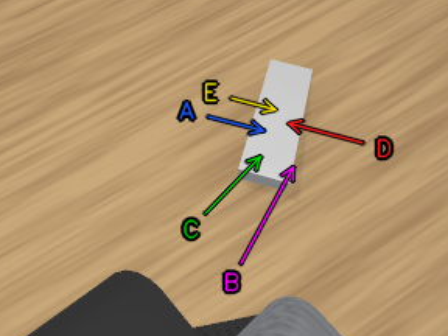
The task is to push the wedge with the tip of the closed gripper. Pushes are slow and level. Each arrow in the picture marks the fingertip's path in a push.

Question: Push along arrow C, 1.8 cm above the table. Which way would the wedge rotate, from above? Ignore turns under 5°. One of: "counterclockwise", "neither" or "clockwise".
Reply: neither
